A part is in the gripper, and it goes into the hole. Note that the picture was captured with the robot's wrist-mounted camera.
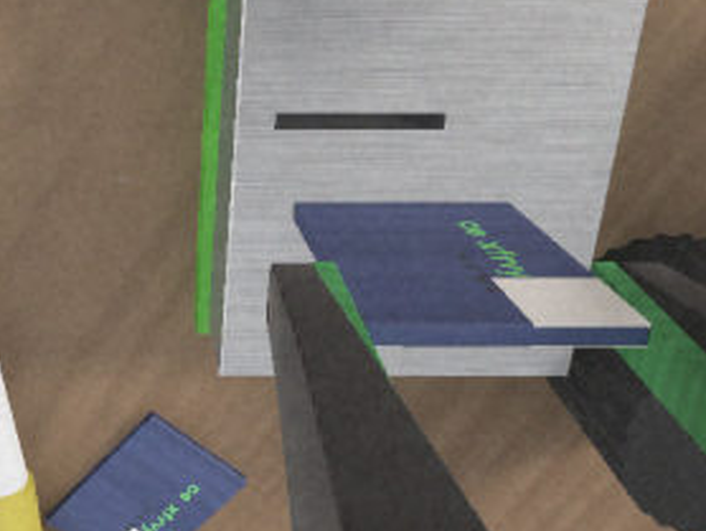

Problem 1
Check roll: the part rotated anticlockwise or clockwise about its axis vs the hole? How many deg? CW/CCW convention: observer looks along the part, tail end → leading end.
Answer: 0.0 deg
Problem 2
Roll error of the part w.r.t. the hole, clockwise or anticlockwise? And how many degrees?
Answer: 0.0 deg
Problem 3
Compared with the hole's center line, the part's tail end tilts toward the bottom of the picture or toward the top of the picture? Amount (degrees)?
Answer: up, 5.1 deg
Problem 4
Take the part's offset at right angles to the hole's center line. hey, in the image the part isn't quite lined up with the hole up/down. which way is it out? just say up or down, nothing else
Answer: up
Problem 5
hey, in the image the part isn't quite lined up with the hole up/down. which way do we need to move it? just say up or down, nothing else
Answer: down
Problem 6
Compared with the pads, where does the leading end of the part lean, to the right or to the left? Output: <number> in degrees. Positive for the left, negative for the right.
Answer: -0.2
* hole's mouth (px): [360, 121]
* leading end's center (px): [400, 210]
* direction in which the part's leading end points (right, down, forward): [0.00, -0.31, 0.95]
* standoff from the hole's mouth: 35 mm
